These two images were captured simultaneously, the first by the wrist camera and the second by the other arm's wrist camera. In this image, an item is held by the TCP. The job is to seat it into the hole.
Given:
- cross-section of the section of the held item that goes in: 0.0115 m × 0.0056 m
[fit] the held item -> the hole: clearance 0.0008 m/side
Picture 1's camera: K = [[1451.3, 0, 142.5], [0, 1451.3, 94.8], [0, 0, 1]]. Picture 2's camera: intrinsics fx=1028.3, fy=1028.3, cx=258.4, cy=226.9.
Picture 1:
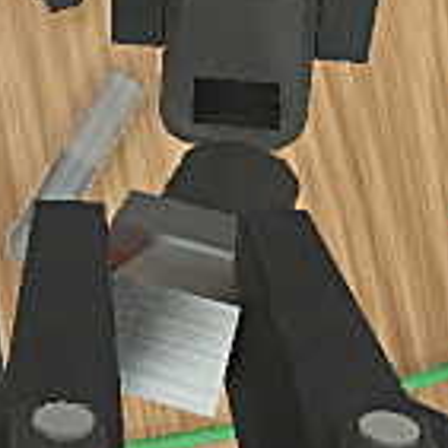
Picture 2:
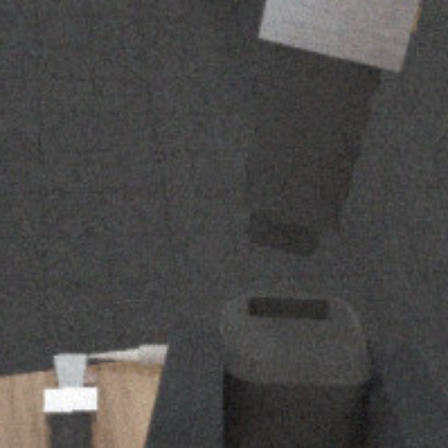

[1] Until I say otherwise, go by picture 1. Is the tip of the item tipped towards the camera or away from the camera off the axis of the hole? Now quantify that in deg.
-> away, 1.3°
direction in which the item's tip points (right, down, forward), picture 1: [0.21, -0.27, 0.94]

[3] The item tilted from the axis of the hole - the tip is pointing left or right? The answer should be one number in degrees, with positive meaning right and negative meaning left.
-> 8.5
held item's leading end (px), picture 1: (245, 164)
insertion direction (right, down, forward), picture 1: [0.06, -0.30, 0.95]
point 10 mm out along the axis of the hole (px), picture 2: (295, 250)
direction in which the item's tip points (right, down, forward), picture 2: [-0.22, 0.91, 0.36]
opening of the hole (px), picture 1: (237, 103)
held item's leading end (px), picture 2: (280, 244)

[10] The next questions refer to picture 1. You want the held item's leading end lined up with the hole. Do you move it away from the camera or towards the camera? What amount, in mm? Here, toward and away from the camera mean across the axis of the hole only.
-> towards, 6.6 mm

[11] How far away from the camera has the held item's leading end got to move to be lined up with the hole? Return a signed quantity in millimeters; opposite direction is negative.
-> -6.6
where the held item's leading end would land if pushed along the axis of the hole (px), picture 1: (245, 145)
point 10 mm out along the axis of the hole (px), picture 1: (237, 124)
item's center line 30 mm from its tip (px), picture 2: (325, 66)

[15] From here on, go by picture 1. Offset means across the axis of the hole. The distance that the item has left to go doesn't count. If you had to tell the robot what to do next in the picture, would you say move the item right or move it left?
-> I'd say move it left.

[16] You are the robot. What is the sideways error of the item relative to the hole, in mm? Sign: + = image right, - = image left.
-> +1.2 mm

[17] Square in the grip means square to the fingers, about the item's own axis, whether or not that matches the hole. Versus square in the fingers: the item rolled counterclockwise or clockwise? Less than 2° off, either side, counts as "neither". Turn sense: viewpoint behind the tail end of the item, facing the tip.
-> clockwise
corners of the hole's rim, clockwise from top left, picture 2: (248, 296), (328, 300), (333, 320), (249, 316)
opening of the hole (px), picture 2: (289, 308)
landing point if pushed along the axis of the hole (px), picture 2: (276, 290)
